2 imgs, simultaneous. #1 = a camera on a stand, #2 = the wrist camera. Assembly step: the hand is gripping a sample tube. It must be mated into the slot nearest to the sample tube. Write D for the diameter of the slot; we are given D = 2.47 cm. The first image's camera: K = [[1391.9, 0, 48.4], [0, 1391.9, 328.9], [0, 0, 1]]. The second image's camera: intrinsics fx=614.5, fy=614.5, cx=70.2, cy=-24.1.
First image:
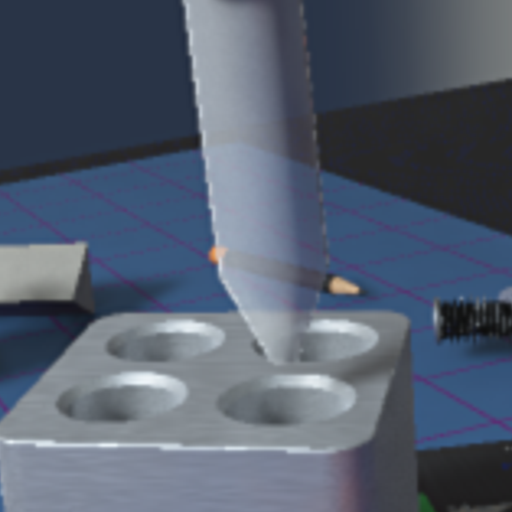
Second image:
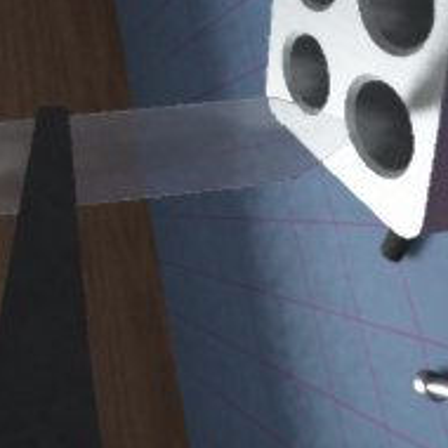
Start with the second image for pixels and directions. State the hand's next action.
It's lined up and straight, so slide it straight in.
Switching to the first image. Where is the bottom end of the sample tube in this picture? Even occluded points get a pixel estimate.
[284, 360]
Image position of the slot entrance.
[285, 399]
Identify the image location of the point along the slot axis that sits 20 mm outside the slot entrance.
[278, 307]
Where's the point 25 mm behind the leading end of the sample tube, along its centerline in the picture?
[271, 243]
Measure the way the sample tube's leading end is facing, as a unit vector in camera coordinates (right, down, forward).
[0.16, 0.94, 0.29]
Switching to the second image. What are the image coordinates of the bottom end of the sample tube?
[349, 131]
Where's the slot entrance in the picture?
[376, 125]
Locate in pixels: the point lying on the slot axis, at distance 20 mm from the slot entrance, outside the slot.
[310, 134]
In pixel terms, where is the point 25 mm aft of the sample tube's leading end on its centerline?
[262, 140]
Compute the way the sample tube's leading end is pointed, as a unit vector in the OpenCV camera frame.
[0.99, -0.06, 0.14]
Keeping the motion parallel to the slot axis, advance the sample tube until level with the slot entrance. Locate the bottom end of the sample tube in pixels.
[377, 127]
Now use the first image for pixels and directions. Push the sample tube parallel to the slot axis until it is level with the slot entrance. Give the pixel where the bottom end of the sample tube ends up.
[287, 399]
